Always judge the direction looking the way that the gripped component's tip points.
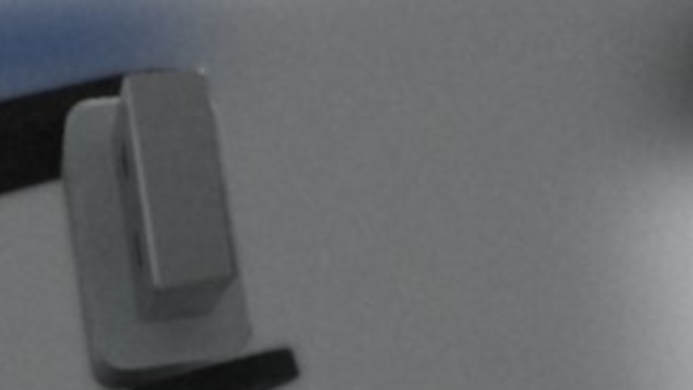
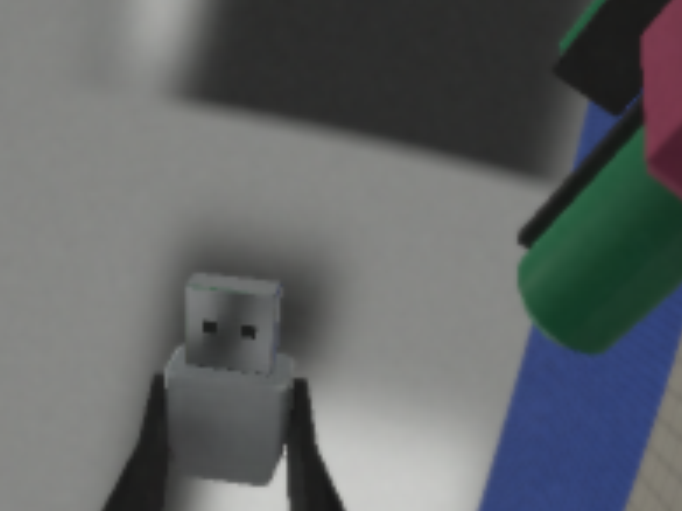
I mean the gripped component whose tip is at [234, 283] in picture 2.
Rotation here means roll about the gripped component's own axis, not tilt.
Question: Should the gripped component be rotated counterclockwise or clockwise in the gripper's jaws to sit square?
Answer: clockwise
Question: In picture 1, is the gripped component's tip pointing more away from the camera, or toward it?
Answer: toward
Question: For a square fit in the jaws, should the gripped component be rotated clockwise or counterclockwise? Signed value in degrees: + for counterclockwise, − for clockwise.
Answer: -10
